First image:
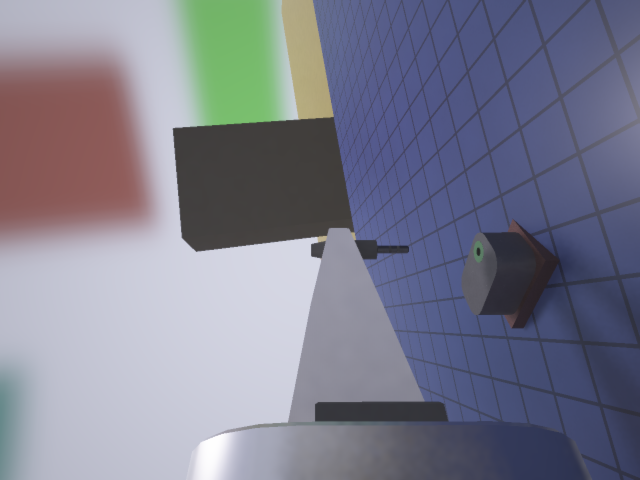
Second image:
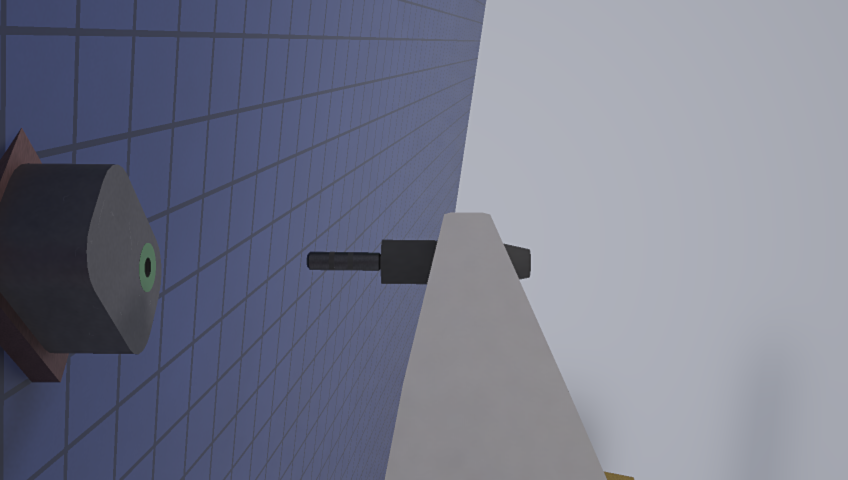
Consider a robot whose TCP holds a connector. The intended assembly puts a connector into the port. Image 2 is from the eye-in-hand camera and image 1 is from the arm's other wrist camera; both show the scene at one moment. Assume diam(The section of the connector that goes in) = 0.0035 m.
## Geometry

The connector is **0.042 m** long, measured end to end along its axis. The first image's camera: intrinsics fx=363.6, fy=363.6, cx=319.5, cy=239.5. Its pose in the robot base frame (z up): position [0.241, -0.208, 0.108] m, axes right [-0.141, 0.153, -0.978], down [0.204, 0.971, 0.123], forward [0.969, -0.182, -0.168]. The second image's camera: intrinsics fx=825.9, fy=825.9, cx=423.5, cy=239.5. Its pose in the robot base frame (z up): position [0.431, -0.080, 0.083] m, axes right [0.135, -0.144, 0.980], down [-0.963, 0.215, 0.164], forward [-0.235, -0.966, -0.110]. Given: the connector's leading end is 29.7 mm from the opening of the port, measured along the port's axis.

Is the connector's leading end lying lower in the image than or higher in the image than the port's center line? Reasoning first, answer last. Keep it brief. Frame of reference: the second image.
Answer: Tip at (307, 260), port at (147, 267)
Gap along the axis ≈ 29.7 mm
Pushed straight in, it lands at (149, 258)
Its miss has a component of 8.6 px up in the image
Scale that way ≈ 5.33 px/mm
Offset = 8.6 / 5.33 = 1.6 mm
Answer: Higher
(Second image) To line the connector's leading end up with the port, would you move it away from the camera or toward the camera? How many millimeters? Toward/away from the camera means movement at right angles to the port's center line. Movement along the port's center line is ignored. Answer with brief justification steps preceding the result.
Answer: The second image: tip at (307, 260), port at (147, 267)
The first image: tip at (408, 249), port at (478, 251)
Let g be the gap along the axis, d the offset away from the second image's camera, and s the offset downward in the second image
s ≈ -1.6 mm
In the second image it looks 28.5 mm out along the axis: 0.95 g + 0.32 d = 28.5
In the first image it looks -1.3 mm across the axis (down is positive): -0.99 d + 0.1 s = -1.3
Solving: g = 29.6 mm, d = 1.2 mm
Answer: Toward, 1.2 mm
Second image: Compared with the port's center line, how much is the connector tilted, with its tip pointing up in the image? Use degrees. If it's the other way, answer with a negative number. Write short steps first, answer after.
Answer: Tip at (307, 260)
30 mm back along its center line: (466, 262)
If it were straight, that would be at (466, 262)
The difference has a component of 0.0 px down in the image
At about 5.31 px/mm, that's 0.0 / 5.31 = 0.0 mm
Its rear end leans asin(0.0 / 30) = 0° that way
Answer: 0
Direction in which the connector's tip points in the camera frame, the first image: [1.00, -0.01, 0.02]
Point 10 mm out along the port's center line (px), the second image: (201, 268)
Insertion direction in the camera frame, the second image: [-1.00, -0.01, 0.00]
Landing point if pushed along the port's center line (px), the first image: (476, 248)
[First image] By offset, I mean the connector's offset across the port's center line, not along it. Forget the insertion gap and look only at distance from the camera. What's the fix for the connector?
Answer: Move it toward the camera.
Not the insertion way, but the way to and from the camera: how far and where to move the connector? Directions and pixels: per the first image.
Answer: 1.5 mm closer to the camera
